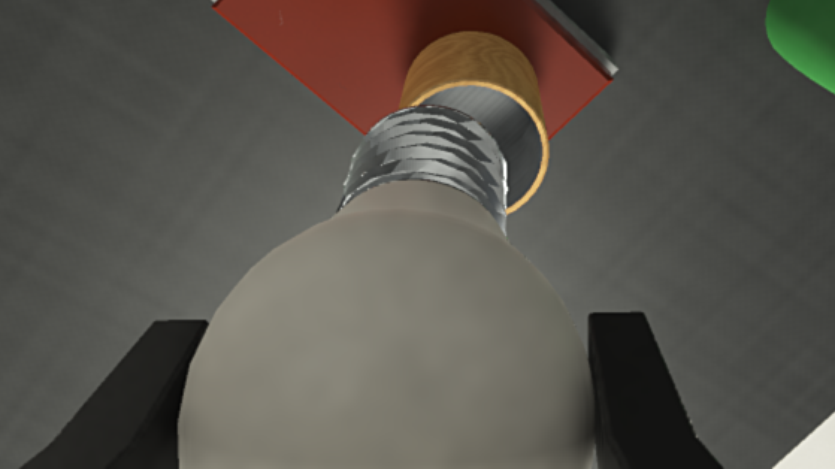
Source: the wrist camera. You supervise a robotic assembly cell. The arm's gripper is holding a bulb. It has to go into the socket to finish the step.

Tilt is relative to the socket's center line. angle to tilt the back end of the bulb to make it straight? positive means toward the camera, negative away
+3°
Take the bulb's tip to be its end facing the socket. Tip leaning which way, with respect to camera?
Toward the camera.
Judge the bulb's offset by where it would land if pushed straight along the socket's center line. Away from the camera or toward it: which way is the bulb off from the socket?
toward
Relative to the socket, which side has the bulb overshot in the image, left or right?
Left
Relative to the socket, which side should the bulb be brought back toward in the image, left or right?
Right
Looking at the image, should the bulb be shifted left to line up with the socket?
No
